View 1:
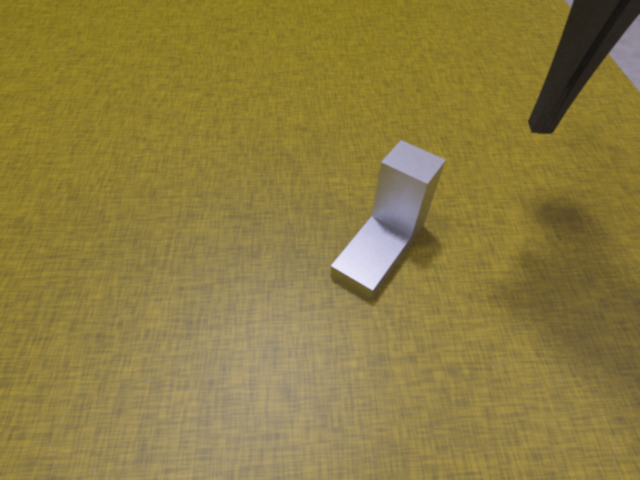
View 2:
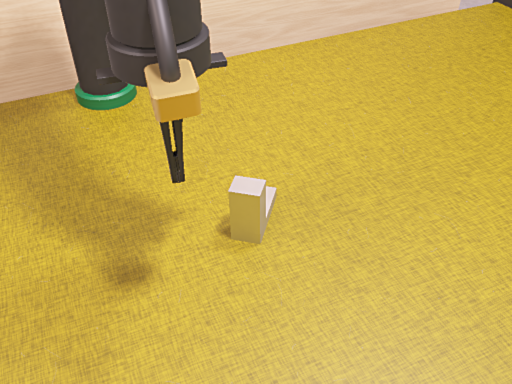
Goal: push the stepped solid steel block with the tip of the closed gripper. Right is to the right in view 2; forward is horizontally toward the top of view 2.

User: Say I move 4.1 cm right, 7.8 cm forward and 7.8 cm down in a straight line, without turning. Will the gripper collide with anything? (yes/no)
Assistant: no
